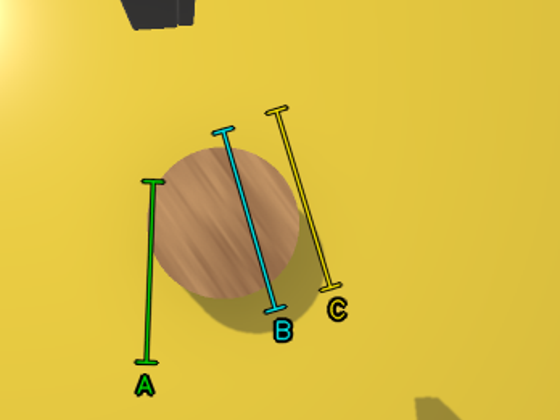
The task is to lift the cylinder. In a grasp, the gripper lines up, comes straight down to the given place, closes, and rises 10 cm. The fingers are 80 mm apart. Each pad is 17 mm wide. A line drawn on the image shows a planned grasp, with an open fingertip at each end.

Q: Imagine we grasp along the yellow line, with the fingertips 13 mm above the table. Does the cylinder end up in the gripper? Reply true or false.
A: false
